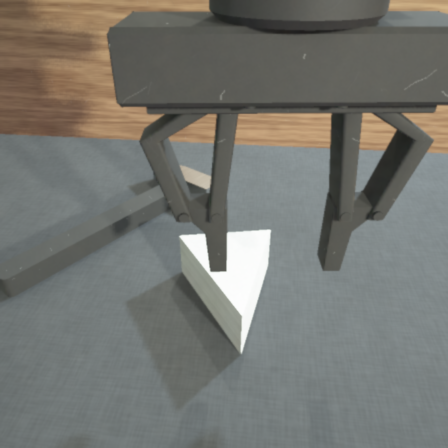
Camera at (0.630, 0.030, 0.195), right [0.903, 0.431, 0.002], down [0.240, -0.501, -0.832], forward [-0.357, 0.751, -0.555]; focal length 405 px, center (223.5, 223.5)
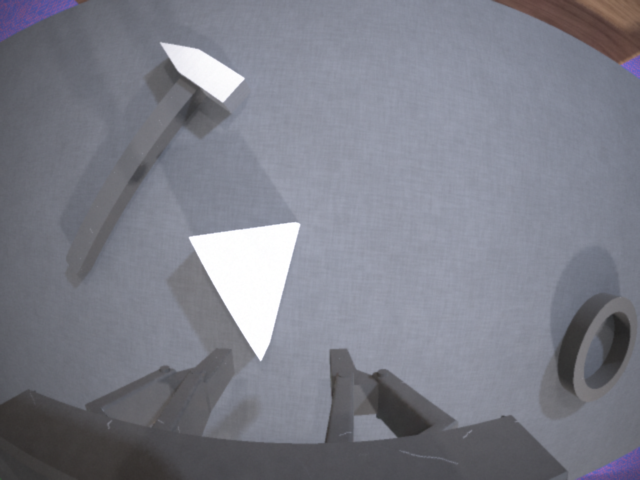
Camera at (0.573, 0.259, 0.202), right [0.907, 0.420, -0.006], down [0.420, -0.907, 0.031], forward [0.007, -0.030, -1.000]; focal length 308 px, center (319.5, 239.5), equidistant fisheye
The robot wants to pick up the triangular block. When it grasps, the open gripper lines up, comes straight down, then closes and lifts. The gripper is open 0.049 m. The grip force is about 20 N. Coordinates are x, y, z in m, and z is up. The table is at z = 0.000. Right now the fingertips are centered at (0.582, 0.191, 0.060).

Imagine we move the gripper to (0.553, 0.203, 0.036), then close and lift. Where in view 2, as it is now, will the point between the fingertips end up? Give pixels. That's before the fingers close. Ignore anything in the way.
(247, 306)

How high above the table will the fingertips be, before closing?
0.036 m

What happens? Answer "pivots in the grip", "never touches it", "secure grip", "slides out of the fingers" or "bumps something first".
never touches it
